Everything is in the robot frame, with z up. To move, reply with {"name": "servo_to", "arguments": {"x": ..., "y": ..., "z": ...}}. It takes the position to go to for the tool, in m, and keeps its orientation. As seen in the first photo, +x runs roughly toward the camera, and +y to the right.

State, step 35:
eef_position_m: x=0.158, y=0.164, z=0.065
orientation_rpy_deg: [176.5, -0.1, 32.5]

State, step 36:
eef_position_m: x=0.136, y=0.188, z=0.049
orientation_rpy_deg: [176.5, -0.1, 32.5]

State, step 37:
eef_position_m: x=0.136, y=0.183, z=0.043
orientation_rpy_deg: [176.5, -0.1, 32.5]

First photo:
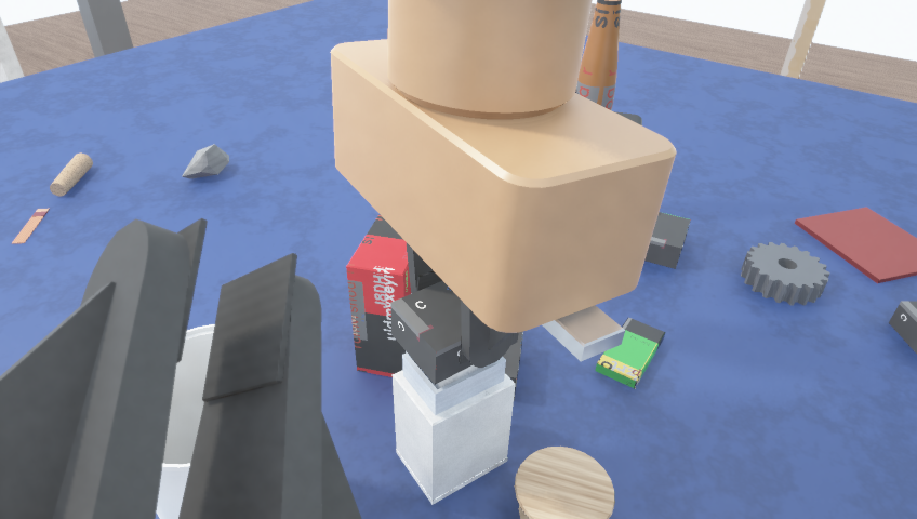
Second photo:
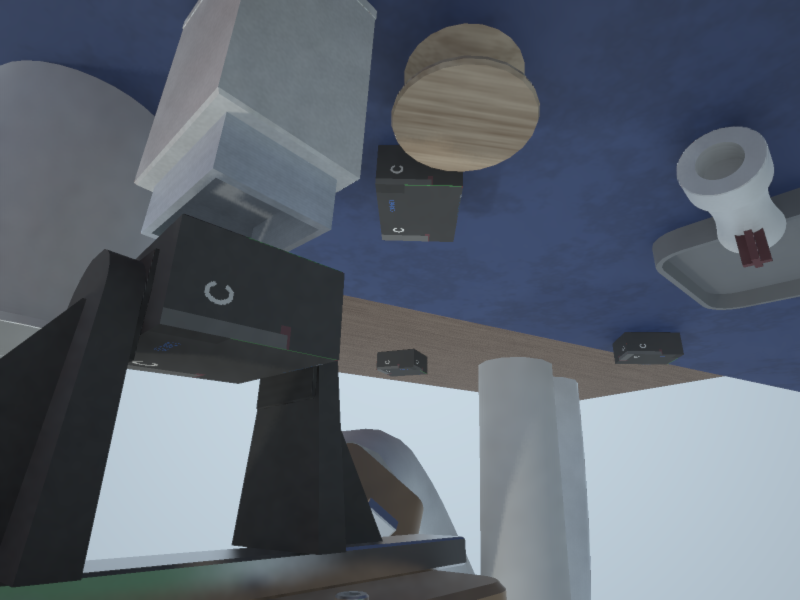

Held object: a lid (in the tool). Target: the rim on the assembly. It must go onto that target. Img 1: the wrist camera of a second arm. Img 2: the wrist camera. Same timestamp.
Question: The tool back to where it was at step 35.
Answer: {"name": "servo_to", "arguments": {"x": 0.158, "y": 0.164, "z": 0.065}}
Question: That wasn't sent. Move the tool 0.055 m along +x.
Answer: {"name": "servo_to", "arguments": {"x": 0.191, "y": 0.183, "z": 0.043}}
